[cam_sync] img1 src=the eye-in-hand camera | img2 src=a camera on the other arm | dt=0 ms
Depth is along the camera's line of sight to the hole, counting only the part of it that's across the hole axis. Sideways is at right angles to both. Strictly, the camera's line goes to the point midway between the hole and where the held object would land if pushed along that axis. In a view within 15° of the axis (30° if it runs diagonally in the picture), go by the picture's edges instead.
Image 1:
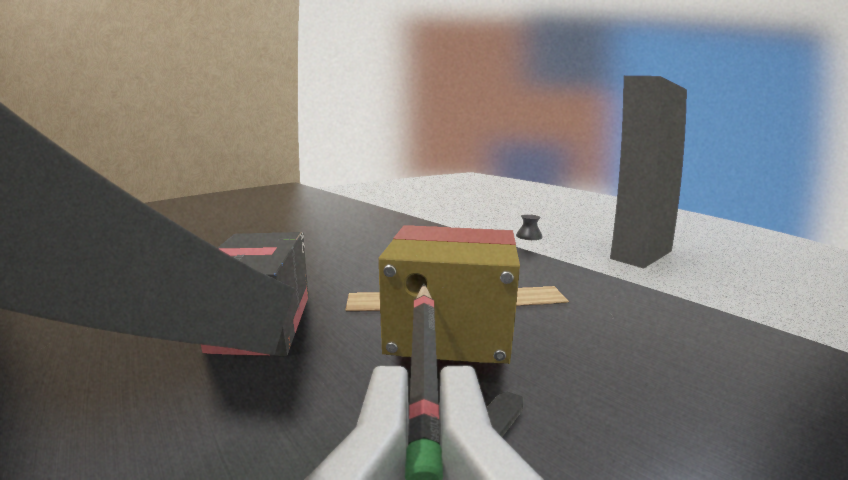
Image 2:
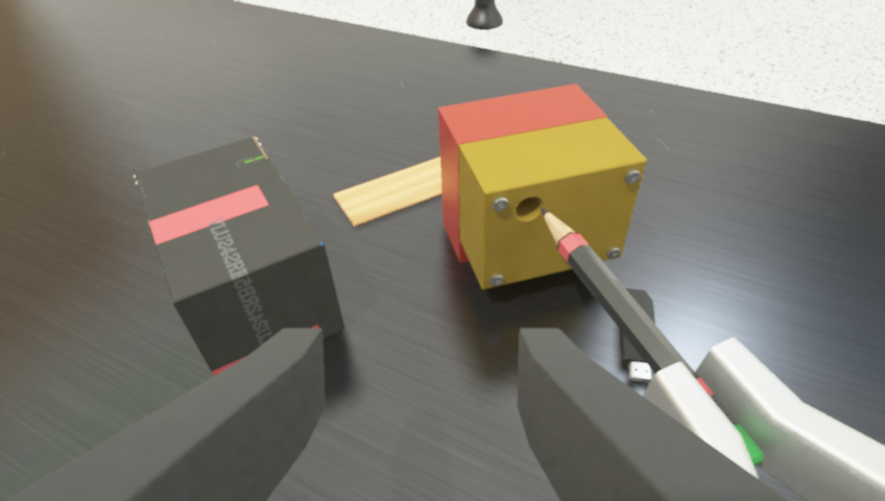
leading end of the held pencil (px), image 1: (423, 284)
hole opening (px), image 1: (416, 284)
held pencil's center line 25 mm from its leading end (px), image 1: (424, 313)
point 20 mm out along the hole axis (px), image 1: (408, 303)
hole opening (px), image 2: (529, 209)
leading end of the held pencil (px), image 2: (540, 207)
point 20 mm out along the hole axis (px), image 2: (551, 244)
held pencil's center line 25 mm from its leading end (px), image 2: (579, 254)
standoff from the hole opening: 1.8 mm
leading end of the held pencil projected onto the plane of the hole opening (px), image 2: (539, 204)
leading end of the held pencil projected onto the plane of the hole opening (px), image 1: (424, 283)

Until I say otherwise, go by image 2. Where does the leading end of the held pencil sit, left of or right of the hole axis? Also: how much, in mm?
3.9 mm right

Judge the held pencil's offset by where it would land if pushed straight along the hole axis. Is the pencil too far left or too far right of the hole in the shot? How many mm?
Right, 3.9 mm

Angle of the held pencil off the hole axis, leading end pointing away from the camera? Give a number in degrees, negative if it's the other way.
-8

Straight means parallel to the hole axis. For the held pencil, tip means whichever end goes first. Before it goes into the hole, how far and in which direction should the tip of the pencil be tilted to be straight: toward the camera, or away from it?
8° away from the camera

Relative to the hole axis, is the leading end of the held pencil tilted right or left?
left
